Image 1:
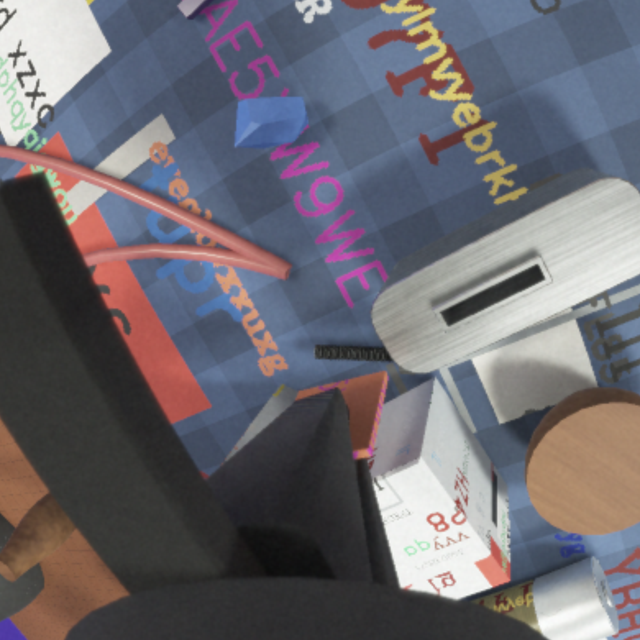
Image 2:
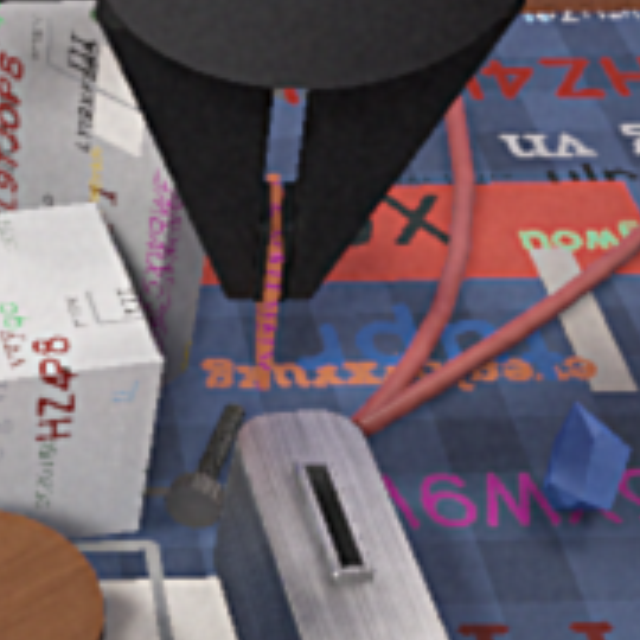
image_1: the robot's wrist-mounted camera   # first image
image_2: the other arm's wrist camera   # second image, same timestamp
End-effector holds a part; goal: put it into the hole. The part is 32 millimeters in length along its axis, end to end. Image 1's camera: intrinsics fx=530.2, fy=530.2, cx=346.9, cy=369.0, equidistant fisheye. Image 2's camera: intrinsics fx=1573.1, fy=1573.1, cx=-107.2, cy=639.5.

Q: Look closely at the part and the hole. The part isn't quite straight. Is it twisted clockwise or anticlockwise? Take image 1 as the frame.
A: clockwise
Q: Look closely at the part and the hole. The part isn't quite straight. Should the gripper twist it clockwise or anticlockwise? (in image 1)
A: anticlockwise
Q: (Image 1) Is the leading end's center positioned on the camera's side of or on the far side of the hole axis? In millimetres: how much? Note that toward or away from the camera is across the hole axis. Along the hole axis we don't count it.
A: far side, 32.7 mm
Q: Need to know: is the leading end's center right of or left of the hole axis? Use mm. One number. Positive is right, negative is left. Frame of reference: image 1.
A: -29.1
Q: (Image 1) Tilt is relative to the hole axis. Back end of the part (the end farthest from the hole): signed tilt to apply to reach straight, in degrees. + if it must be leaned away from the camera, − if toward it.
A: -3°
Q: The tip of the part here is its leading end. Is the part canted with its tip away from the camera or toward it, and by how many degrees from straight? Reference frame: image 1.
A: Tip toward the camera, 3°
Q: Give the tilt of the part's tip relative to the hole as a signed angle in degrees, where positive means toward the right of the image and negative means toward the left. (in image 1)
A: -4°
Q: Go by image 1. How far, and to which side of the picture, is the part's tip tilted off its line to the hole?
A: 4° to the left
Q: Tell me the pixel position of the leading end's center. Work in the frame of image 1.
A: (342, 384)
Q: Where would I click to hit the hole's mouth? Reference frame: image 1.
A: (492, 295)
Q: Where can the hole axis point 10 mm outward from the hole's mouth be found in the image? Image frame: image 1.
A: (493, 308)
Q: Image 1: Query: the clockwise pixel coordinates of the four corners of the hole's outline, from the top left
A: (439, 311), (538, 263), (546, 279), (448, 327)
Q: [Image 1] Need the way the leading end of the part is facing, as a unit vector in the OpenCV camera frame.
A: [0.17, -0.48, 0.86]
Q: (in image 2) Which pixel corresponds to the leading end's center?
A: (261, 348)
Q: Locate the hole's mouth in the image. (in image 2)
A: (333, 514)
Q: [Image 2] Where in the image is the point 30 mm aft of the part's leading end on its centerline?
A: (274, 222)
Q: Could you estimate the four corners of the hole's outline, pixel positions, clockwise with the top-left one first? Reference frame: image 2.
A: (302, 464), (325, 463), (365, 566), (341, 568)
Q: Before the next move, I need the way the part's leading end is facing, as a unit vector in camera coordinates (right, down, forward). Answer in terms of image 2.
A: [0.11, 0.62, 0.78]
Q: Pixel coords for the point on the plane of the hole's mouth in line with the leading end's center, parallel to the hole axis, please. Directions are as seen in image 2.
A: (259, 358)
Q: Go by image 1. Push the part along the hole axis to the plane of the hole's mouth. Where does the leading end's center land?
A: (345, 379)
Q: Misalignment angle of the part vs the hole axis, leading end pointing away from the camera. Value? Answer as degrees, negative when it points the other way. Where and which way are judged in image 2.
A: 3
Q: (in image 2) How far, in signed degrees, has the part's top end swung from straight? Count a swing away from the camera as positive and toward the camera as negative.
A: -3°
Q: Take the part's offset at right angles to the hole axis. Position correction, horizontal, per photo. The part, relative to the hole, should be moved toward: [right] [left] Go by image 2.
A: Right
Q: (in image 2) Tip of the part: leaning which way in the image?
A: Right
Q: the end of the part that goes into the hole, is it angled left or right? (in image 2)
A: right
